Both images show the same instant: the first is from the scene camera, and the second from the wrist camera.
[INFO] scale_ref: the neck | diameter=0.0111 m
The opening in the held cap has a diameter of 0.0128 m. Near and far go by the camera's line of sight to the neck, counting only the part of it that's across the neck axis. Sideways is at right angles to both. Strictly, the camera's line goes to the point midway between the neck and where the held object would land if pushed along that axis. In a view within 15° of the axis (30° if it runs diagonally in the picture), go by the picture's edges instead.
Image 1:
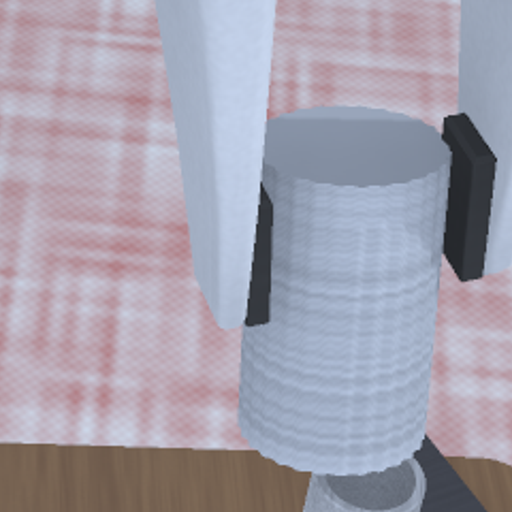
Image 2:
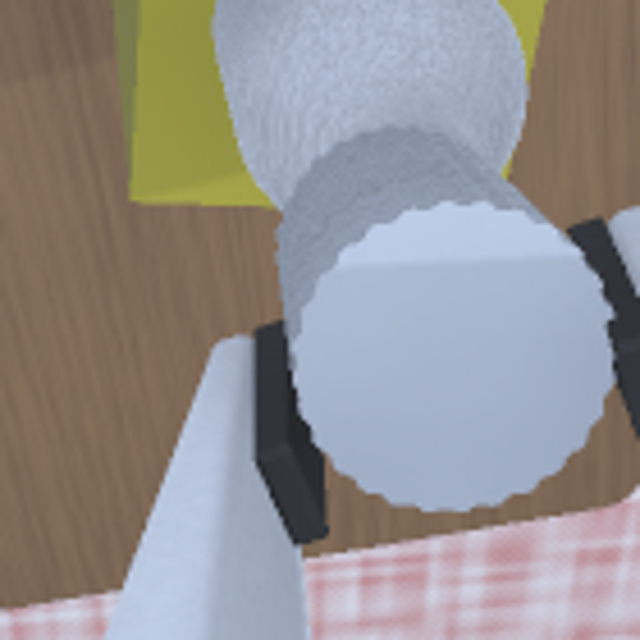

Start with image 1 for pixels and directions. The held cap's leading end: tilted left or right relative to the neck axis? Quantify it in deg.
right, 8°
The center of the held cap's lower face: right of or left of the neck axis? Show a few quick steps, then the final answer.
Leading end at (330, 425), neck at (369, 475)
Gap along the axis ≈ 4.7 mm
Pushed straight on, it lands at (323, 457)
Its miss has a component of 49.7 px left
Scale that way ≈ 10.23 px/mm
Offset = 49.7 / 10.23 = 4.9 mm
Answer: left
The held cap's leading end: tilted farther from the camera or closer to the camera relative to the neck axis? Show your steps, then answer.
If it were straight, the held cap would be seen about 43° from end-on
It's seen about 58° from end-on
Its rear end leans 58 - 43 = 15° farther from the camera, so its leading end points closer to the camera
Answer: closer
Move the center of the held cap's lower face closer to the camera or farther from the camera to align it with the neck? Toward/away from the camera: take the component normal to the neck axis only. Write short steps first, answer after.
Image 1: leading end at (330, 425), neck at (369, 475)
Image 2: leading end at (395, 245), neck at (440, 232)
Let g be the gap along the axis, d the offset away from image 1's camera, and s the offset to the right in image 1
s ≈ -4.9 mm
In image 1 it looks 3.8 mm out along the axis: 0.67 g + 0.74 d + 0.01 s = 3.8
In image 2 it looks -0.7 mm out along the axis: 0.51 g - 0.7 d + 0.51 s = -0.7
Solving: g = 4.8 mm, d = 0.9 mm
Answer: closer
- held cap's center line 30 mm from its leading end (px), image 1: (350, 150)
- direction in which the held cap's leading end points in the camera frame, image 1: [0.04, 0.88, 0.47]
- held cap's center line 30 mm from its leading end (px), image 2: (453, 360)
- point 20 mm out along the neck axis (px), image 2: (503, 368)
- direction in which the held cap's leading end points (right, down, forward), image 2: [-0.01, -0.36, 0.93]
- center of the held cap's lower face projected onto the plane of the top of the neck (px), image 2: (384, 216)
